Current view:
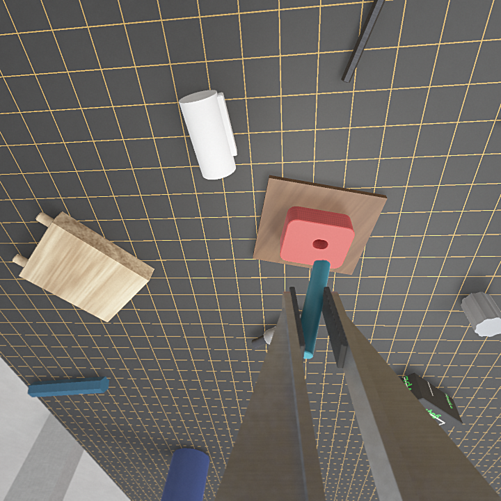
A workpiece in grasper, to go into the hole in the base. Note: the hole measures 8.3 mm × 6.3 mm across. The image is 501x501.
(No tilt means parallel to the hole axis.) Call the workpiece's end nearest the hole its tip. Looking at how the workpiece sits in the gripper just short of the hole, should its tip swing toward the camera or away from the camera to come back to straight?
Its tip should swing 6.2° away from the camera.
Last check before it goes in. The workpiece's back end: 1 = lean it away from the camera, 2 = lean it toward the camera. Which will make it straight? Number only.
2
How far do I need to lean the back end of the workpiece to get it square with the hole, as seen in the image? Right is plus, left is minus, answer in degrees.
14.7°
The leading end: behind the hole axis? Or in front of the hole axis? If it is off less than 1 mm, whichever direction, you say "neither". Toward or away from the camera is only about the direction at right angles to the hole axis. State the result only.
in front
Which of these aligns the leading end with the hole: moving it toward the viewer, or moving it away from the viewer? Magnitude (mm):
15.5 mm away
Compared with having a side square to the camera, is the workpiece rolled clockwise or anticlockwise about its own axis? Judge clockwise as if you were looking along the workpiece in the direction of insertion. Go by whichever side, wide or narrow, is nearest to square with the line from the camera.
anticlockwise
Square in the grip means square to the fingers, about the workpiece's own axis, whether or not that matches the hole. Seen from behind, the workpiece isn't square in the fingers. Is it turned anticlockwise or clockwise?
anticlockwise
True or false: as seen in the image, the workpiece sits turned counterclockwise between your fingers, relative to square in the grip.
True
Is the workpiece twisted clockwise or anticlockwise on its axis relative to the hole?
anticlockwise
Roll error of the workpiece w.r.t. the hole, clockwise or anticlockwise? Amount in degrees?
29.0° anticlockwise
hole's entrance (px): (320, 244)
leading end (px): (322, 263)
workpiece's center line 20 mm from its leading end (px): (314, 300)
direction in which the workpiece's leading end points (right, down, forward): [0.29, -0.71, 0.64]
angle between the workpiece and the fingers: 24.2°
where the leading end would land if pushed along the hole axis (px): (316, 220)
